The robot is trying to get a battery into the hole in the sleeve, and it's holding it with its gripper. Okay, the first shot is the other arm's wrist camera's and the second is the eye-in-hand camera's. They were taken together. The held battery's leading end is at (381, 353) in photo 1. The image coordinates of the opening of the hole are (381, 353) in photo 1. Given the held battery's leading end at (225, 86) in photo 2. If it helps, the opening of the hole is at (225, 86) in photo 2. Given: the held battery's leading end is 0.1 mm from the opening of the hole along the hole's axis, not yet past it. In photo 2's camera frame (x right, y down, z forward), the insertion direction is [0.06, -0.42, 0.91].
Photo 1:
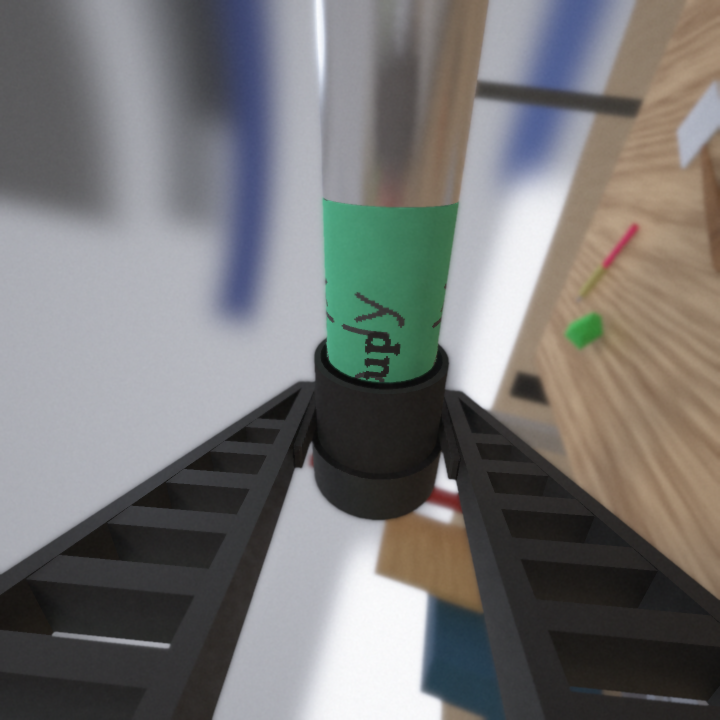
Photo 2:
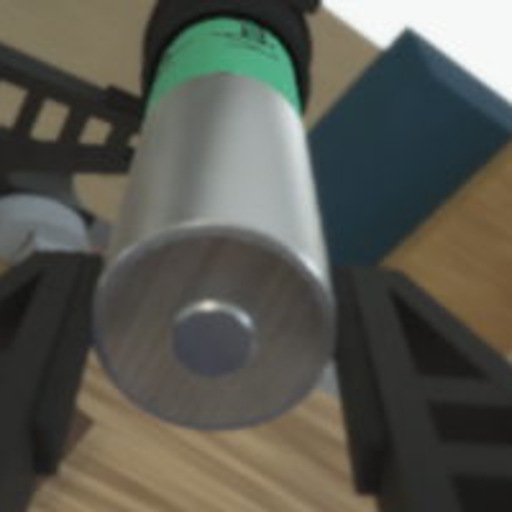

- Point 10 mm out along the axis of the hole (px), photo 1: (383, 305)
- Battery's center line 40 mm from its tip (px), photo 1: (395, 100)
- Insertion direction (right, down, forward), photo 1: [-0.02, 0.86, 0.52]
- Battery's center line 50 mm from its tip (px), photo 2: (217, 230)
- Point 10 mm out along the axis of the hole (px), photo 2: (224, 107)
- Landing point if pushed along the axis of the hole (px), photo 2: (225, 86)
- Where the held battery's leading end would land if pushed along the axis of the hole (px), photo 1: (381, 353)
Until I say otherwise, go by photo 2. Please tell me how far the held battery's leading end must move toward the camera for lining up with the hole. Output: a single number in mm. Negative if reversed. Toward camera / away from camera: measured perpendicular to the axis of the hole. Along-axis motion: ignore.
0.0
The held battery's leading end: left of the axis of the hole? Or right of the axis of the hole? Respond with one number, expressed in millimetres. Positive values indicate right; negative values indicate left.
0.0
